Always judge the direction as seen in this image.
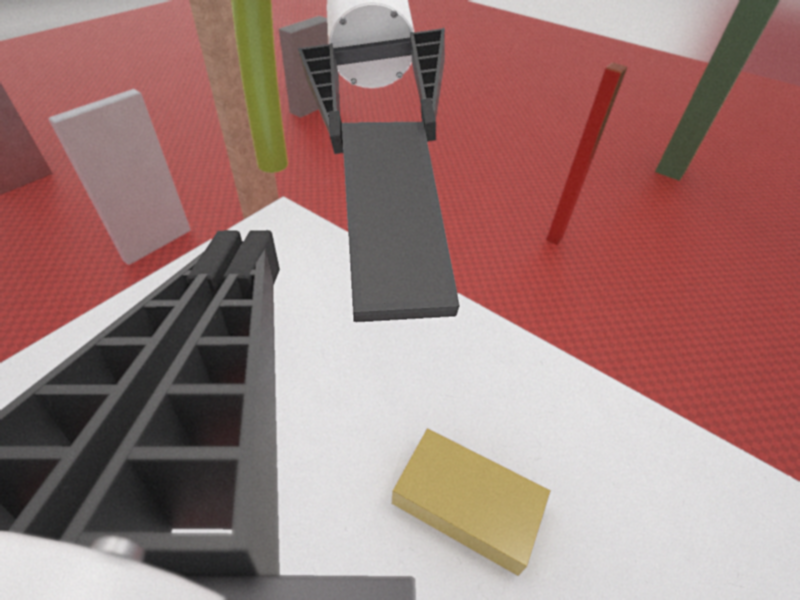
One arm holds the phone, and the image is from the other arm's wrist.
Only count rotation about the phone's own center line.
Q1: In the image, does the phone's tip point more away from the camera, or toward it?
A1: Toward

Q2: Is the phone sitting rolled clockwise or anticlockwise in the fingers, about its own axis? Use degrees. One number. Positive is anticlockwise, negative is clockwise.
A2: -8
